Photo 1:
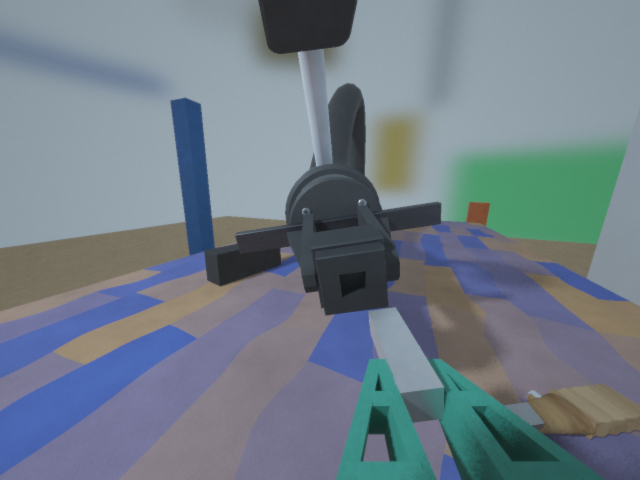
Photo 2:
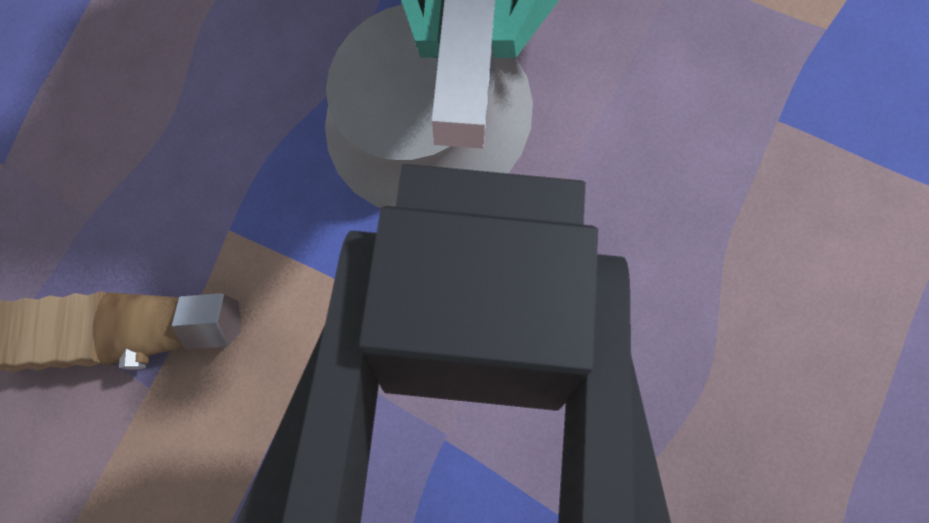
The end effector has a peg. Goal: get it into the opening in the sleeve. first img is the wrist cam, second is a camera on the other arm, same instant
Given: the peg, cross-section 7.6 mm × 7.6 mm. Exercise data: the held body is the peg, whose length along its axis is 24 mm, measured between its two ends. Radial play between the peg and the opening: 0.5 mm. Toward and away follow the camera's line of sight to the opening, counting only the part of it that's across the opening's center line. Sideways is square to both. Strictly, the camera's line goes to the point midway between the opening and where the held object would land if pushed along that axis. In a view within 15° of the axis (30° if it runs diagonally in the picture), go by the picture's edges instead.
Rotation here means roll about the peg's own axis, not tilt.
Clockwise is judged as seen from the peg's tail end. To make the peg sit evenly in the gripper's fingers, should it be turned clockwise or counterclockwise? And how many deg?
clockwise, 9°
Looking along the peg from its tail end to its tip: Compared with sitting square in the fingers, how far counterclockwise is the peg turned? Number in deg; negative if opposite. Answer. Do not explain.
9
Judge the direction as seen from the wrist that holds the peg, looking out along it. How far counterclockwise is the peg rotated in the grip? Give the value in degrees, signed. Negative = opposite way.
9
